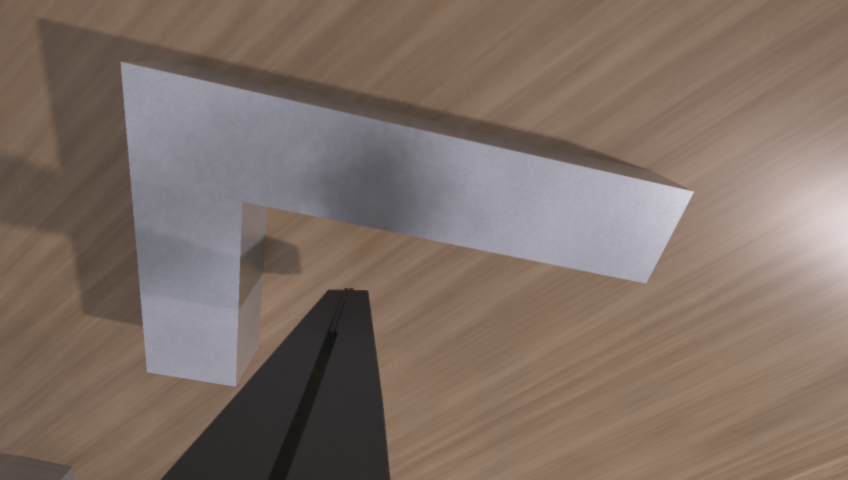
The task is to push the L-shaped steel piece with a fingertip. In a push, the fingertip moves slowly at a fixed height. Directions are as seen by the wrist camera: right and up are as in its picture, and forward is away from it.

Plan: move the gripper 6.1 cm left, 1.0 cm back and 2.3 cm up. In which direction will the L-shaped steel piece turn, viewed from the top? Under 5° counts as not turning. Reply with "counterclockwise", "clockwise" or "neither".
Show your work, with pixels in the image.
The push goes from [349, 302] to [129, 227].
In the image, it goes mostly left.
The center of mass is at [343, 210]. Projected to the push's height, it's at [340, 216].
The push's line passes below the center of mass.
Pushing left, below the center of mass, turns it clockwise.
Answer: clockwise
